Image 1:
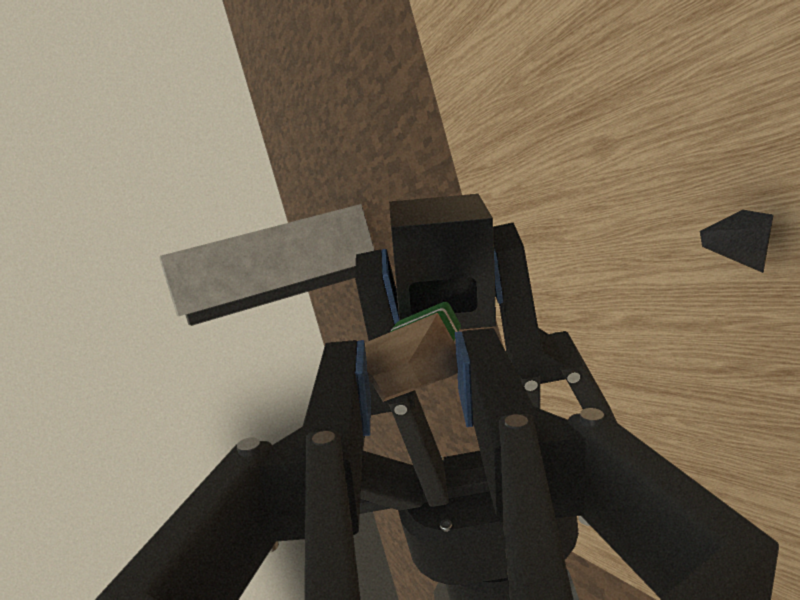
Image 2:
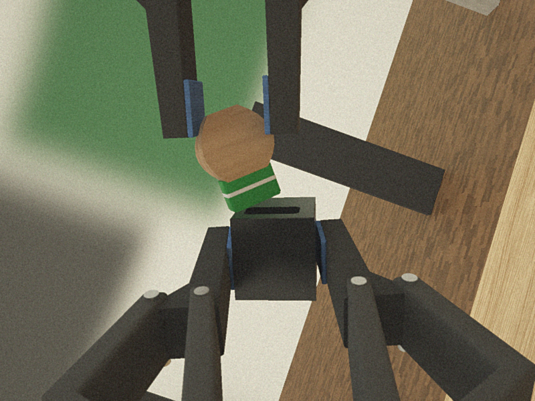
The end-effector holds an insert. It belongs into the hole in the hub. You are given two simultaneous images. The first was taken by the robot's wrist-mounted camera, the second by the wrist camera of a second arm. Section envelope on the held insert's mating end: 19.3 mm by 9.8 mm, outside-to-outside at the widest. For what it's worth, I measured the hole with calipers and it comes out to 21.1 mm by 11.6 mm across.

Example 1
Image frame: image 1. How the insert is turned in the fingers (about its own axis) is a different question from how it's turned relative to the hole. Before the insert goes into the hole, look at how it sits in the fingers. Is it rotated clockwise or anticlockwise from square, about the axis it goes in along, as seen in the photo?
It's rotated anticlockwise from square.
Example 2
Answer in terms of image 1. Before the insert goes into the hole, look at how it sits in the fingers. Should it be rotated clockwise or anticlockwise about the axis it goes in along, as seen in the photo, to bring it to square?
It should be rotated clockwise.
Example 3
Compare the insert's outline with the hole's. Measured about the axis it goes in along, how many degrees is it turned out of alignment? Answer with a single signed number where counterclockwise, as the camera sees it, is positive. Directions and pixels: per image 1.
+25 degrees
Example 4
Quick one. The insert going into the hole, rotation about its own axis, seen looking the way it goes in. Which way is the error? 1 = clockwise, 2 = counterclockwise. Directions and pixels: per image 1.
2
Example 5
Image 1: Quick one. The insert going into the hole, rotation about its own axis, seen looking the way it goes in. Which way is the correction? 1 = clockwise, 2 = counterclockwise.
1
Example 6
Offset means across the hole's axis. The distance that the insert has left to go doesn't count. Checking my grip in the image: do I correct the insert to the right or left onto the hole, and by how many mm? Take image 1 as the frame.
Right, 6.2 mm
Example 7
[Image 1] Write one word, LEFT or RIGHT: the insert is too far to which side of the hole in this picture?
LEFT
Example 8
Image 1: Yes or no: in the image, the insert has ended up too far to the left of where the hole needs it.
Yes
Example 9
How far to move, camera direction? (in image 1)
5.8 mm toward the camera.
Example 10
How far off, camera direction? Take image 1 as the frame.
5.8 mm too far from the camera.
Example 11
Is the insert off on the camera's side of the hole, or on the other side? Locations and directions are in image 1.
the other side
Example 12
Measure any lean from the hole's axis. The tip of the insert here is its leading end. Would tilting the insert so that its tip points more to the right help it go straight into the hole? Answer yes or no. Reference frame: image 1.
no
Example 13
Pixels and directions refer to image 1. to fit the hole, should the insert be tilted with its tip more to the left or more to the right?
left
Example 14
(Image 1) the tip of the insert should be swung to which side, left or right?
left
